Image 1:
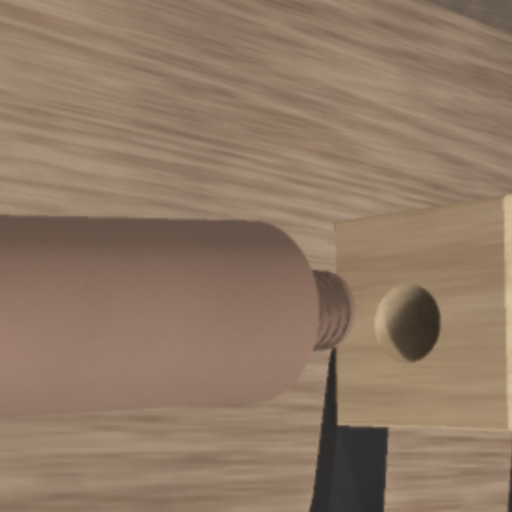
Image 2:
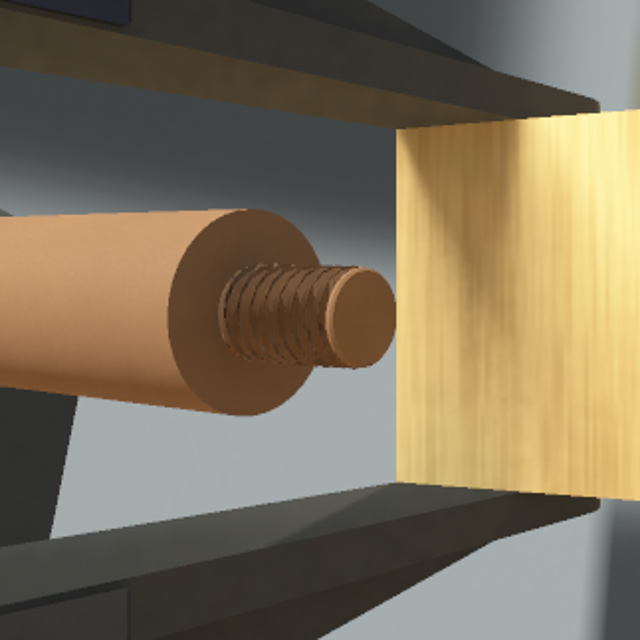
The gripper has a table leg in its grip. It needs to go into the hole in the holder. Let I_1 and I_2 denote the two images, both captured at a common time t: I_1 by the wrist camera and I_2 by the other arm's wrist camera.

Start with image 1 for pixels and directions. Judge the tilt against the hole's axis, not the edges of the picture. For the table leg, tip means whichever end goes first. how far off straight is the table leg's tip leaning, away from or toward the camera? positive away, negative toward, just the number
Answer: +2°
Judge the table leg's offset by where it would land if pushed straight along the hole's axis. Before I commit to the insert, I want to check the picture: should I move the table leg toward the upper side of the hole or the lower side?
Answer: Move it toward the lower side in the picture.
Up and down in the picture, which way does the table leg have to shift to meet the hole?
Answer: Down
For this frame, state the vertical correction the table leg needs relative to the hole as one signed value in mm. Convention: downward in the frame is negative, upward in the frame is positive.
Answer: -1.7 mm
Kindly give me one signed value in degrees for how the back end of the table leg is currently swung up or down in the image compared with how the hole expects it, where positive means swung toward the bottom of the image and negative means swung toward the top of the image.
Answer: +3°
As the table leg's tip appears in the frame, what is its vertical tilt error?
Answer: Tip tilted up
